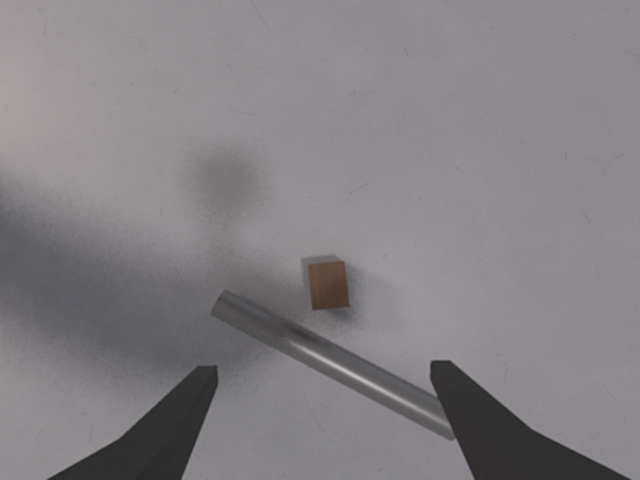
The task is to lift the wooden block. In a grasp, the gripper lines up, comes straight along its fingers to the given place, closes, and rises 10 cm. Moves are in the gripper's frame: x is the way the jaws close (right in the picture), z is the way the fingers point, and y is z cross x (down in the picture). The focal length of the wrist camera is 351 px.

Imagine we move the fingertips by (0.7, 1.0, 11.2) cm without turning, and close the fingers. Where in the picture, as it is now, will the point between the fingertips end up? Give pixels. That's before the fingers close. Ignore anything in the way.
(332, 287)

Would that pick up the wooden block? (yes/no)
yes
